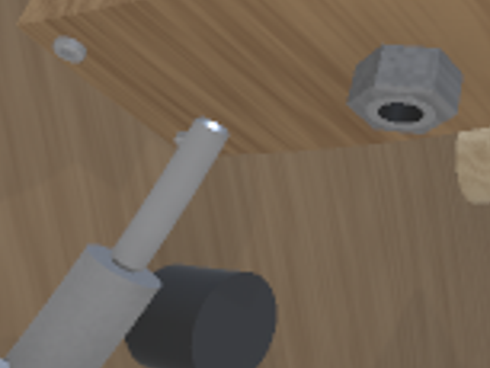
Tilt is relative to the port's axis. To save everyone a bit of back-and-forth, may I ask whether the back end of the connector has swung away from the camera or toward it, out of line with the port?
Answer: Away
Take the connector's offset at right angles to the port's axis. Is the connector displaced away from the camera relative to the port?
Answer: Yes
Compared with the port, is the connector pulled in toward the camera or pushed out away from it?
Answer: Pushed out
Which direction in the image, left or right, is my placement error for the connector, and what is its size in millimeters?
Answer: Left, 17.8 mm
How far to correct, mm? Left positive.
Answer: -17.8 mm
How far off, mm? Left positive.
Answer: 17.8 mm
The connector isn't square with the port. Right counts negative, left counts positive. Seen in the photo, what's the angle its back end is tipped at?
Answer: 12°
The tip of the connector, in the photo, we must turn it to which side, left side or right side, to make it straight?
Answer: left
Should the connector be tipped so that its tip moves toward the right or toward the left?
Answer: Its tip should move toward the left.
